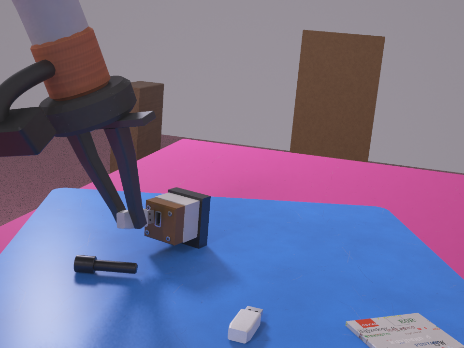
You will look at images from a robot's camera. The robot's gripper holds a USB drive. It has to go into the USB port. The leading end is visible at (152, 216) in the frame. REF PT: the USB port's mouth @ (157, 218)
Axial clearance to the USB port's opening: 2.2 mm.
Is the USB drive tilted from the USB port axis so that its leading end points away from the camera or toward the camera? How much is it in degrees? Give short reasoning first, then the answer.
If it were straight, the USB drive would be seen about 43° from end-on
It's seen about 39° from end-on
Its rear end leans 43 - 39 = 4° toward the camera, so its leading end points away from the camera
Final answer: away, 4 deg
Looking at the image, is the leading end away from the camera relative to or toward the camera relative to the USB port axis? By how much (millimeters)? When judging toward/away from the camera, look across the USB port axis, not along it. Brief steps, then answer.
Leading end at (152, 216), USB port at (157, 218)
Gap along the axis ≈ 2.2 mm
Pushed straight in, it lands at (153, 215)
Its miss has a component of 3.1 px away from the camera
Scale that way ≈ 0.84 px/mm
Offset = 3.1 / 0.84 = 3.7 mm
Final answer: away, 3.7 mm
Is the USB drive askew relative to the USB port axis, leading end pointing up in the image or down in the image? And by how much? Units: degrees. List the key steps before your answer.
Leading end at (152, 216)
30 mm back along its center line: (129, 219)
If it were straight, that would be at (129, 223)
The difference has a component of 4.1 px up in the image
At about 1.17 px/mm, that's 4.1 / 1.17 = 3.5 mm
Its rear end leans asin(3.5 / 30) = 7° that way, so its leading end points down in the image
Final answer: down, 7 deg
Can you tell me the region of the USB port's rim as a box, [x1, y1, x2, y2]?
[155, 211, 160, 226]
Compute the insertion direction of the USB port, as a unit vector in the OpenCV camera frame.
[0.54, -0.16, 0.83]
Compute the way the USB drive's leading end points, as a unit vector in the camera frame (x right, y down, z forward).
[0.51, -0.03, 0.86]
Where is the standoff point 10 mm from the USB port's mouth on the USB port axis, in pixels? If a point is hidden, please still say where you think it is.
(150, 221)
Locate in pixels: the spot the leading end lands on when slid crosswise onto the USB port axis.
(156, 219)
